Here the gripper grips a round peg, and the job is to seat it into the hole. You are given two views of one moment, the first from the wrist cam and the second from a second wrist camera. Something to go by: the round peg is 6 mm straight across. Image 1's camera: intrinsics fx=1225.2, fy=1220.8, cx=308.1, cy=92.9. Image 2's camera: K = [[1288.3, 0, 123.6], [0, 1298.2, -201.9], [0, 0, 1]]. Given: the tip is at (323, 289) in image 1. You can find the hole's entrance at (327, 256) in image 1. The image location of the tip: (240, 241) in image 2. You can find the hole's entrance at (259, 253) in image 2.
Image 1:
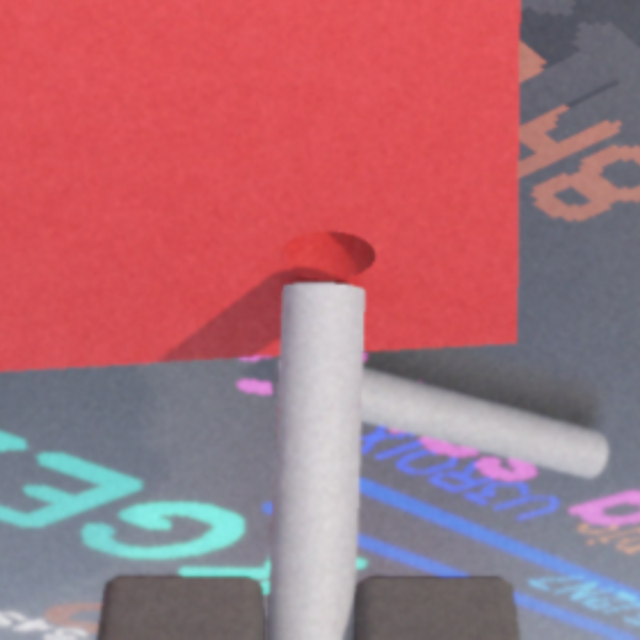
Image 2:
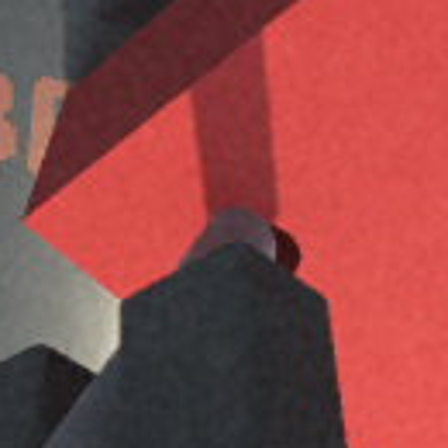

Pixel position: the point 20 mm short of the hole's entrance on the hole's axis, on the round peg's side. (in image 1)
(329, 536)

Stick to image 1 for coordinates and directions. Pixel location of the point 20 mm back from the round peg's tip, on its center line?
(312, 582)

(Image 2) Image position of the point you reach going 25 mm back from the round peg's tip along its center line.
(129, 411)

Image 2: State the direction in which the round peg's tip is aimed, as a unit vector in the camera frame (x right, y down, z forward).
[0.37, -0.12, 0.92]

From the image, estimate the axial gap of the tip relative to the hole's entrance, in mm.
1.2 mm

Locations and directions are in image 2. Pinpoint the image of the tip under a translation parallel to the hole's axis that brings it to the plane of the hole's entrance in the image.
(241, 230)

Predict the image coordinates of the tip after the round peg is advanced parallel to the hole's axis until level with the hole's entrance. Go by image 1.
(323, 274)

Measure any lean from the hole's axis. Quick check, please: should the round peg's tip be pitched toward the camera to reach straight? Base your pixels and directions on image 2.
Yes

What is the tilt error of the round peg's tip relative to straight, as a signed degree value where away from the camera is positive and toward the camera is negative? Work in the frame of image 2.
+16.8°

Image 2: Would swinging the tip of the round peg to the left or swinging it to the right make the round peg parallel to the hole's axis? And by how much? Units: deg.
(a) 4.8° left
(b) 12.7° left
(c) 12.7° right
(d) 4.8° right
b

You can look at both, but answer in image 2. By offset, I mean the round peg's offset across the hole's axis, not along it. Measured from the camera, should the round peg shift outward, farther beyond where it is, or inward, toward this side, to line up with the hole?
Outward

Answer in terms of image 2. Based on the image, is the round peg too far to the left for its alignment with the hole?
Yes

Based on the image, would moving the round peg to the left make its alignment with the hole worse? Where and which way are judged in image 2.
Yes

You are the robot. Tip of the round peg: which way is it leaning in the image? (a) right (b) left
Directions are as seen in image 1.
a

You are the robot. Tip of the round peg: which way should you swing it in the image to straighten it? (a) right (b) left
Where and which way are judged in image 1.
b
